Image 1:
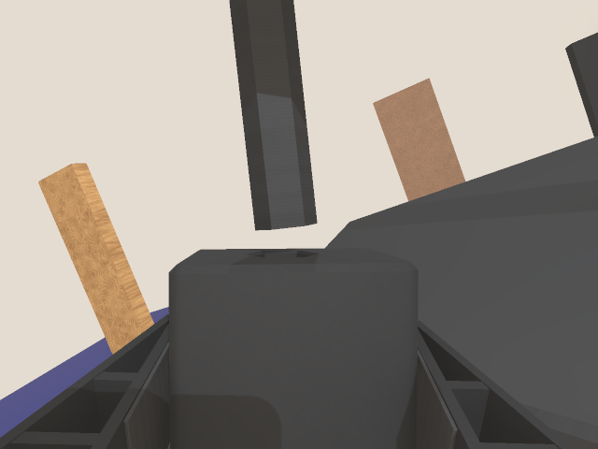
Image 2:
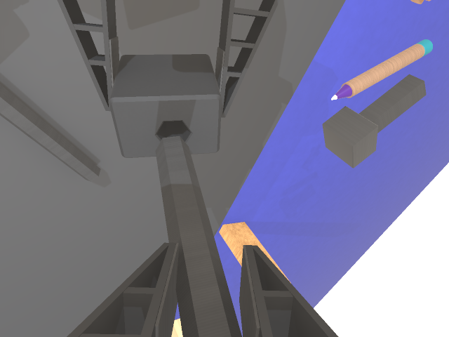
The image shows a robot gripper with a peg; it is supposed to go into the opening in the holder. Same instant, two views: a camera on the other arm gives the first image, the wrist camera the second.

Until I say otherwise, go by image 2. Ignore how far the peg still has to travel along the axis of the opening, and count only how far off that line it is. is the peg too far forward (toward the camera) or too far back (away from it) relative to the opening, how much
too far back, 3 mm
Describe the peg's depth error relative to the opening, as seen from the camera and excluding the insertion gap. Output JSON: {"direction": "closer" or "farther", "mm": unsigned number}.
{"direction": "farther", "mm": 3}
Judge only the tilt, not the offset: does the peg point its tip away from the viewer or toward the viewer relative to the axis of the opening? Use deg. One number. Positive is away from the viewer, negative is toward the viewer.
0
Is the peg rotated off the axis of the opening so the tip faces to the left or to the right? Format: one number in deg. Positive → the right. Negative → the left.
-6
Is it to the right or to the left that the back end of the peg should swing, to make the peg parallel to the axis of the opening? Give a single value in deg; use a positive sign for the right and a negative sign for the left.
-6
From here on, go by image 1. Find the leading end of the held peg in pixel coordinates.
(286, 226)
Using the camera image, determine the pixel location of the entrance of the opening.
(282, 253)
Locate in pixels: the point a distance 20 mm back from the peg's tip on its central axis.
(276, 131)
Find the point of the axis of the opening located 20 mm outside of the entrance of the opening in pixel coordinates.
(282, 154)
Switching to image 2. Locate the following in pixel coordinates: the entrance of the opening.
(173, 134)
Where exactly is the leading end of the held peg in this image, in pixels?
(172, 148)
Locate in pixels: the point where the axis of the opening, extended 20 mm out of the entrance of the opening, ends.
(175, 167)
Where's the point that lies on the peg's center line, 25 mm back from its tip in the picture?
(181, 194)
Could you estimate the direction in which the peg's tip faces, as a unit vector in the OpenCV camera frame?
[-0.26, -0.67, 0.70]
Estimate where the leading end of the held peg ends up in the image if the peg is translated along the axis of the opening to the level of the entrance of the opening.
(171, 140)
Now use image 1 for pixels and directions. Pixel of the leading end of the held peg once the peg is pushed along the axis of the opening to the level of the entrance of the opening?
(286, 252)
